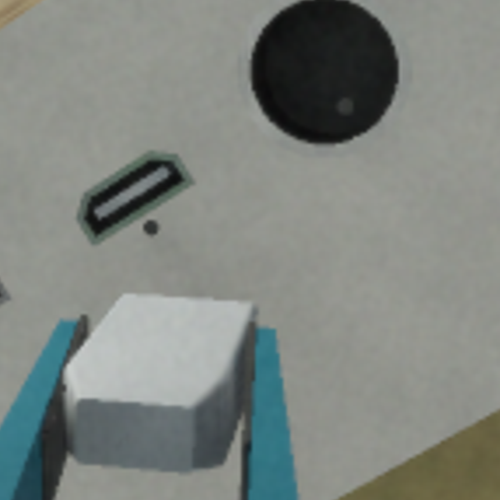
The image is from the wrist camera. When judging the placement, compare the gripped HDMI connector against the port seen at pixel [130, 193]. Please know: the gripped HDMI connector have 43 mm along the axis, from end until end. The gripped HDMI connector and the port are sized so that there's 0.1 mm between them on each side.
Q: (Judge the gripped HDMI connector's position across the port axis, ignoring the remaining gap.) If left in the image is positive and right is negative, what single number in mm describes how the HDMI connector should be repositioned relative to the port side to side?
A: +10.2 mm
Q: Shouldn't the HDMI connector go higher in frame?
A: Yes
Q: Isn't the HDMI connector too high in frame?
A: No
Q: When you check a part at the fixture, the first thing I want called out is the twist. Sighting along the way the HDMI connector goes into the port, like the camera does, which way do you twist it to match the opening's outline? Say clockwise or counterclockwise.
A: counterclockwise
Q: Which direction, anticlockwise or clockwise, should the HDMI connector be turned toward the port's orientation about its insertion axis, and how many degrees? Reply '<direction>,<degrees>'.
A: anticlockwise,35
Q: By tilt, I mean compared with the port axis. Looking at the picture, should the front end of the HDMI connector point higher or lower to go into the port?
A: lower
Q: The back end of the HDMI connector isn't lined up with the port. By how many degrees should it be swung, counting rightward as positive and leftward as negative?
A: -2°
